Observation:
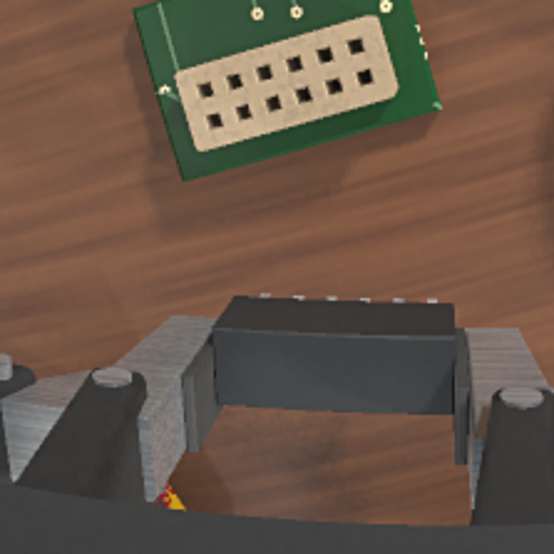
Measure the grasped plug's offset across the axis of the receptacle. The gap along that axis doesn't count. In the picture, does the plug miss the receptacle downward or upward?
It misses downward in the picture.
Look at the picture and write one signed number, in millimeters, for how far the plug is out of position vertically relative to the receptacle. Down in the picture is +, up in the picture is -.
+35 mm
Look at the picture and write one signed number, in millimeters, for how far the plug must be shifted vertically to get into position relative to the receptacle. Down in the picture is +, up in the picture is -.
-35 mm
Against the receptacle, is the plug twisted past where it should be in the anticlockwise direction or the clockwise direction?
clockwise
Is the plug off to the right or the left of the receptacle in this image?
The right
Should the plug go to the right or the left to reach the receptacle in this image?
The left
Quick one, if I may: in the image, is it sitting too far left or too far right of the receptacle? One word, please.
right
